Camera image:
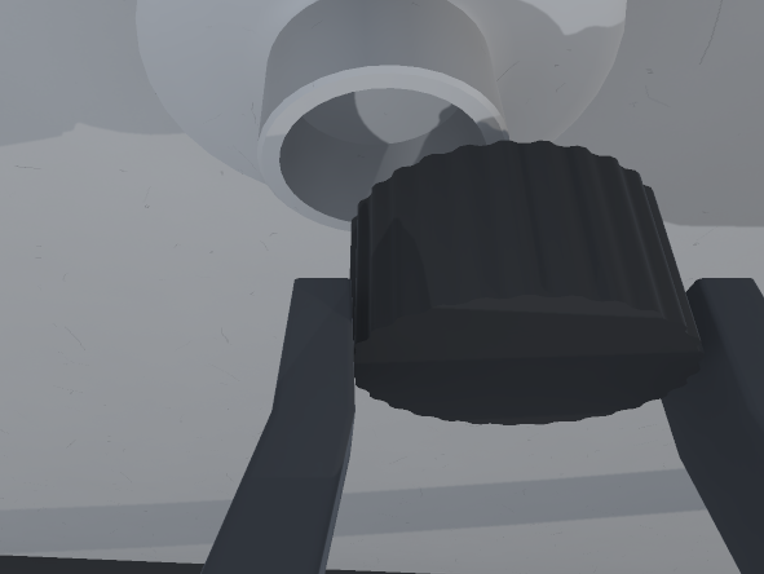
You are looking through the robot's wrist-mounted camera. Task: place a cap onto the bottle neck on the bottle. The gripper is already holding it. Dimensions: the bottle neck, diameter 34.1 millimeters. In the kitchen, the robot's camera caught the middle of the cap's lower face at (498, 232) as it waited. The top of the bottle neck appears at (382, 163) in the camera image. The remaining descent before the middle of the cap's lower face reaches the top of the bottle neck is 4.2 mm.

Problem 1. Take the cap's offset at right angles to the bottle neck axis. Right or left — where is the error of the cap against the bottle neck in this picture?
Right

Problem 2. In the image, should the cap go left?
Yes

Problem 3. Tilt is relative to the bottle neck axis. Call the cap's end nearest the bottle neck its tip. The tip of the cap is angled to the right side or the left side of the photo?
It is angled to the right side.

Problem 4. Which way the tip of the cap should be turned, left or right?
It should be turned to the left.

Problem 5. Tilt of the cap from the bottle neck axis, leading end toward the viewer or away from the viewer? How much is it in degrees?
toward, 3 degrees

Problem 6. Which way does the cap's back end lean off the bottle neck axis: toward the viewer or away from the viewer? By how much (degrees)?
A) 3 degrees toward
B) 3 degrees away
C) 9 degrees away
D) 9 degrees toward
B

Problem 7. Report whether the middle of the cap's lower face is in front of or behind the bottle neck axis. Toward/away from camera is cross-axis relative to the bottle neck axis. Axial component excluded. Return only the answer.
behind

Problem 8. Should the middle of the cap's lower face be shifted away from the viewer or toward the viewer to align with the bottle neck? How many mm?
toward, 13 mm

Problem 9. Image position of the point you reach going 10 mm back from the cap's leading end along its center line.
(507, 298)

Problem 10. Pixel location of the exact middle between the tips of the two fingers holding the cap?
(508, 312)

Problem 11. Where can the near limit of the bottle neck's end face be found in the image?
(363, 75)

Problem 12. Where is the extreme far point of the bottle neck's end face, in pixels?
(397, 232)

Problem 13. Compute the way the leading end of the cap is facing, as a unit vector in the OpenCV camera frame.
[0.05, -0.76, 0.64]

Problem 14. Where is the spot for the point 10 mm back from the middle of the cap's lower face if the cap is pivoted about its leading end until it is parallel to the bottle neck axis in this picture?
(510, 296)

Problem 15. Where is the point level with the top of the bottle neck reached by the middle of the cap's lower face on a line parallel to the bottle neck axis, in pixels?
(493, 208)

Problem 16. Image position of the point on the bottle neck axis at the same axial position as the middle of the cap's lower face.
(383, 188)
